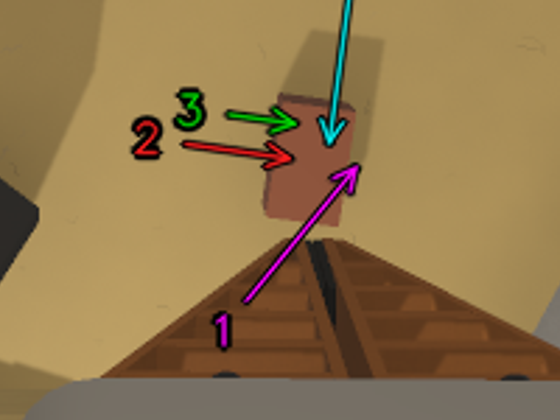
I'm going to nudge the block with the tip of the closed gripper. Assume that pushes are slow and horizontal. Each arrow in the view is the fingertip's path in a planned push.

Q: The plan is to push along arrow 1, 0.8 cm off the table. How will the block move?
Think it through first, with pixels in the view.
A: The push goes from [246, 301] to [355, 168].
In the view, it goes mostly up.
The center of mass is at [307, 158].
The push's line passes right of the center of mass.
Pushing up, right of the center of mass, turns it counterclockwise.
Answer: It slides, and turns counterclockwise by about 30° (seen from above).
